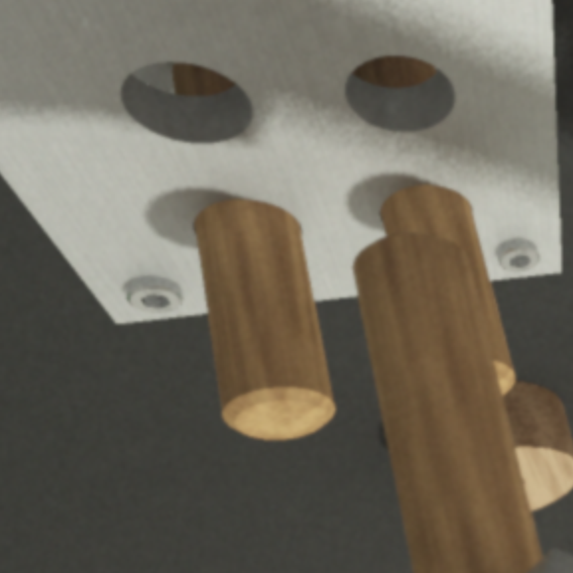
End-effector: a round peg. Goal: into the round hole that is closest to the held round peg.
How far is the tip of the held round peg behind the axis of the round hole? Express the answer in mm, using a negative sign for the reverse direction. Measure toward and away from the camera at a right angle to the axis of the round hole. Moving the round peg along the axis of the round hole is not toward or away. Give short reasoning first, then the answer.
Tip at (410, 259), round hole at (401, 95)
Gap along the axis ≈ 21.0 mm
Pushed straight in, it lands at (371, 86)
Its miss has a component of 10.3 px toward the viewer
Scale that way ≈ 7.92 px/mm
Offset = 10.3 / 7.92 = 1.3 mm
Answer: -1.3
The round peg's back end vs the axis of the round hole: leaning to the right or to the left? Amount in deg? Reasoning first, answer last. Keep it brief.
Tip at (410, 259)
30 mm back along its center line: (477, 554)
If it were straight, that would be at (478, 553)
The difference has a component of 1.6 px to the left
At about 13.03 px/mm, that's 1.6 / 13.03 = 0.1 mm
Its back end leans asin(0.1 / 30) = 0° that way
Answer: 0°
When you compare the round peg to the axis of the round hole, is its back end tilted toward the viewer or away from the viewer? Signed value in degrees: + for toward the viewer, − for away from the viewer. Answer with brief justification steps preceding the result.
If it were straight, the round peg would be seen about 53° from end-on
It's seen about 53° from end-on
Its back end leans 53 - 53 = 0°
Answer: 0
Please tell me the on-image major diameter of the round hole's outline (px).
110 px
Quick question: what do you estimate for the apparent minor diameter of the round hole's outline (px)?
76 px
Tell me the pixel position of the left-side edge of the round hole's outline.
(345, 97)
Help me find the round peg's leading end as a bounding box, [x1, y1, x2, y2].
[362, 231, 457, 285]
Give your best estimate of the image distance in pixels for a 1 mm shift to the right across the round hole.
10.8
